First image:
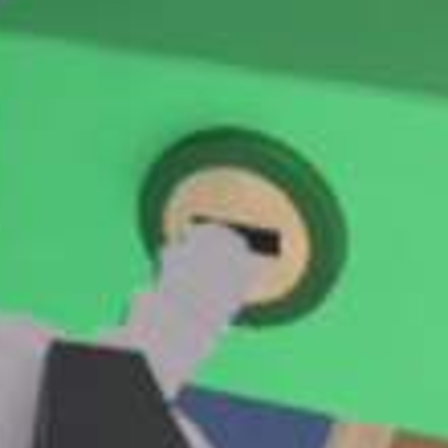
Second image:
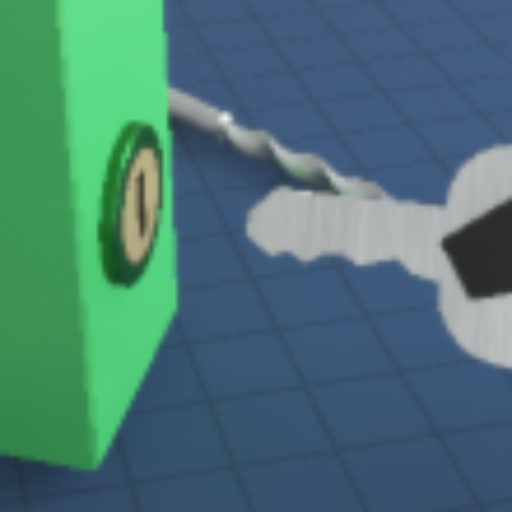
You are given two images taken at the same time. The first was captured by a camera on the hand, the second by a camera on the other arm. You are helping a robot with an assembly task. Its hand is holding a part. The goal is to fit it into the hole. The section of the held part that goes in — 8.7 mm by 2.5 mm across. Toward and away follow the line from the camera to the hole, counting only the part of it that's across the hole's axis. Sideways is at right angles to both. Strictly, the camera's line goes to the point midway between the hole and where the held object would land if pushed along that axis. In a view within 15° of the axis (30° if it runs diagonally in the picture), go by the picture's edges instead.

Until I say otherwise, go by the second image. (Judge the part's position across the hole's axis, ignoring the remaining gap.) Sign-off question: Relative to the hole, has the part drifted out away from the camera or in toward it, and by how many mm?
In toward the camera, 12 mm

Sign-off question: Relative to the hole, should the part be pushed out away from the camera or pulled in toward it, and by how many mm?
Out away from the camera, 12 mm

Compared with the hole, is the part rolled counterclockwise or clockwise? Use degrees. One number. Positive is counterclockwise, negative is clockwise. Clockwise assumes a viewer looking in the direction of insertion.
-27

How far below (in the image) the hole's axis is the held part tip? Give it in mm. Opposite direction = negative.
0

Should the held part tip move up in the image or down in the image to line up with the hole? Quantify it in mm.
0 mm

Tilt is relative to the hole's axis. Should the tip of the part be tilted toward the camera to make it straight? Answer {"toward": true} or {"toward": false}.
{"toward": false}
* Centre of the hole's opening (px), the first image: (235, 236)
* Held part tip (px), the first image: (224, 239)
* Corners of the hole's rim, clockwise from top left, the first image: (190, 213), (280, 230), (280, 258), (191, 241)
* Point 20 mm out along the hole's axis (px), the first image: (150, 343)
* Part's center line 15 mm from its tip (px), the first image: (151, 334)
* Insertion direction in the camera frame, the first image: [0.50, -0.30, 0.81]
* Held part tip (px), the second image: (249, 223)
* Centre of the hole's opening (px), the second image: (141, 205)
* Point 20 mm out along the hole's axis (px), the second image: (294, 224)
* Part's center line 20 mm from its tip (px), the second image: (423, 243)
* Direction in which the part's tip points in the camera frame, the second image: [-0.95, -0.07, 0.32]
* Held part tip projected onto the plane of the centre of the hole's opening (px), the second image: (114, 205)
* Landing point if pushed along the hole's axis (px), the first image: (293, 152)
